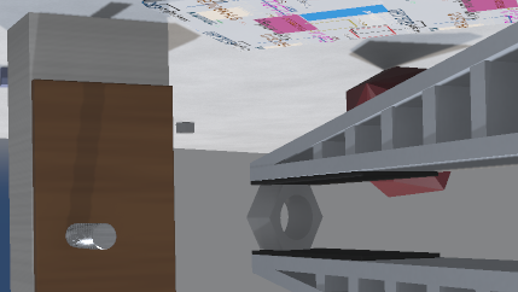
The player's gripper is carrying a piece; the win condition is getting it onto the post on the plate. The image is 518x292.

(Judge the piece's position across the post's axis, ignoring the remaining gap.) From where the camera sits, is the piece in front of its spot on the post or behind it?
behind

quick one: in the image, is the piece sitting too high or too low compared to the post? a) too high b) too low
a

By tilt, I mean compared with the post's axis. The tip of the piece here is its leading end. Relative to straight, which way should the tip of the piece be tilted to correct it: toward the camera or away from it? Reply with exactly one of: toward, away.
away
